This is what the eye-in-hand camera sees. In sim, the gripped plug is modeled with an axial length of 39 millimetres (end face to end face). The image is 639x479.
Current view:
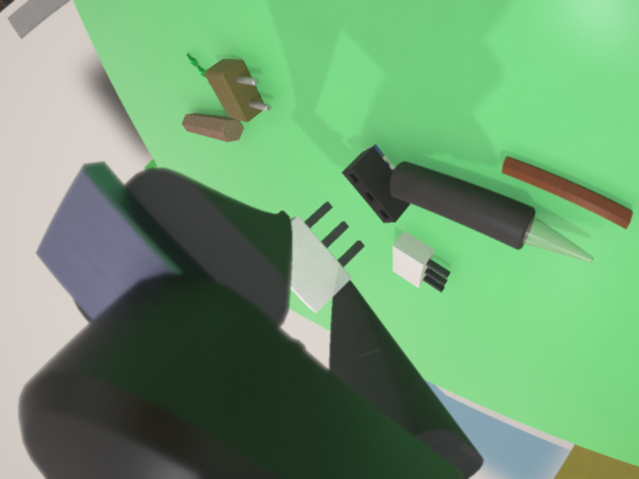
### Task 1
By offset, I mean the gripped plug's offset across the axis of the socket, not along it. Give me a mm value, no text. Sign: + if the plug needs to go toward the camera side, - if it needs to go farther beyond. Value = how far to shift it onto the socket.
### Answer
-2.0
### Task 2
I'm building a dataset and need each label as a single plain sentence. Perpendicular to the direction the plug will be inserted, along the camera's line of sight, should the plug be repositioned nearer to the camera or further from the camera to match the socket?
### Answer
It should be repositioned further from the camera.
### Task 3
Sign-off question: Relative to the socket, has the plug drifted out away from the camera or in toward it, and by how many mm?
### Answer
In toward the camera, 2.0 mm
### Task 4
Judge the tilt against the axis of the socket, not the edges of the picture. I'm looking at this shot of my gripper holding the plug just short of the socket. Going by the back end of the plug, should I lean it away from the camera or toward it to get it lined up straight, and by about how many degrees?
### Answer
Toward the camera, 3°
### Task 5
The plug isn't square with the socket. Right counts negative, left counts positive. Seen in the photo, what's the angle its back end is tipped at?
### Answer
4°
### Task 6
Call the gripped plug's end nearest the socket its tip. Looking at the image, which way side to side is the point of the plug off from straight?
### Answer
Right
